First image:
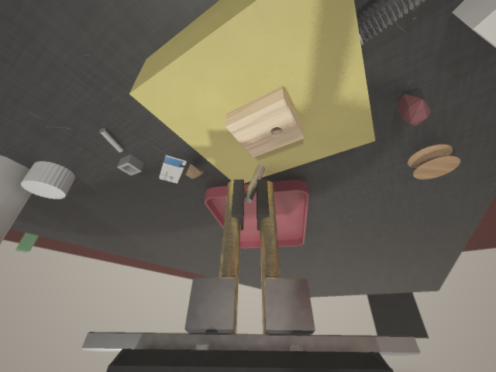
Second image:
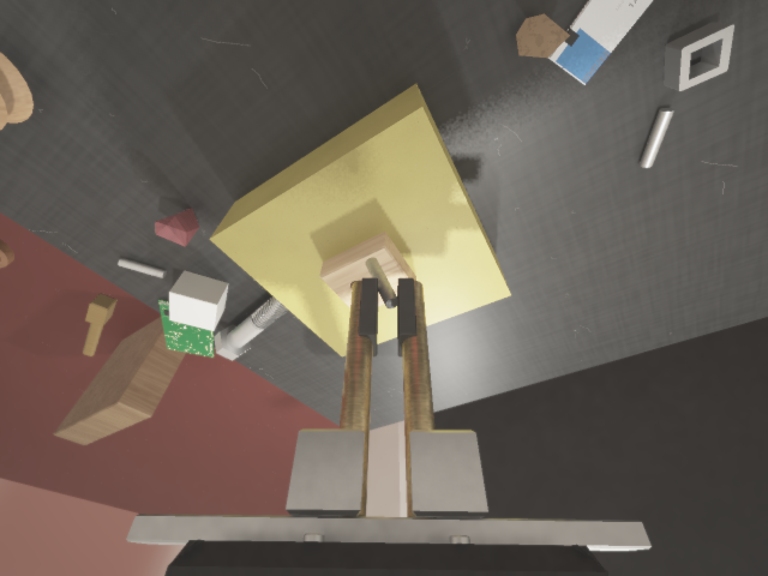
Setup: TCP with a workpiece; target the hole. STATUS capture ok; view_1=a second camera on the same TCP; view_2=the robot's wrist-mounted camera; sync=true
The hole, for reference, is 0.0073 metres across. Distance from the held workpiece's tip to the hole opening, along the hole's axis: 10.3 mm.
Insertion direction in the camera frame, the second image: [0.01, -0.68, 0.74]
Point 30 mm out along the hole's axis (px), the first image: [279, 168]

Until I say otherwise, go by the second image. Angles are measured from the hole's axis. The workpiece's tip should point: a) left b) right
b

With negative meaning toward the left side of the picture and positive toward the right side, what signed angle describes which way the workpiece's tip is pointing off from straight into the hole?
-20°
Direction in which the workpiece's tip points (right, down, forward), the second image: [-0.33, -0.65, 0.69]
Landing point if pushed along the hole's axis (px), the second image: [372, 249]
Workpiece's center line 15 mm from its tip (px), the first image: [254, 183]
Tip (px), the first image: [261, 167]

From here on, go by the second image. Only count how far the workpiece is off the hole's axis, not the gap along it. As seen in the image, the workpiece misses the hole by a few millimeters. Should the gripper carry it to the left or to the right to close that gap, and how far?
To the left, 6 mm

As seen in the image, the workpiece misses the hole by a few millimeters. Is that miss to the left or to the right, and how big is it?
To the right, 6 mm
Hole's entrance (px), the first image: [276, 132]
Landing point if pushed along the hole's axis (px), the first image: [260, 156]
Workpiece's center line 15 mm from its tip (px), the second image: [381, 282]
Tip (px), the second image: [371, 262]
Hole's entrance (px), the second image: [356, 286]

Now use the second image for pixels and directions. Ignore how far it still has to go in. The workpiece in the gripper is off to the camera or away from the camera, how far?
To the camera, 26 mm.

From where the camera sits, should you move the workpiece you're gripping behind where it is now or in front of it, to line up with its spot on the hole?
Behind
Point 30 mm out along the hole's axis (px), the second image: [352, 328]

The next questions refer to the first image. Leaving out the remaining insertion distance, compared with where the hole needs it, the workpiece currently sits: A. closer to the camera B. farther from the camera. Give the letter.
B

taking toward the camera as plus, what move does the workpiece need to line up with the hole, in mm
+24 mm
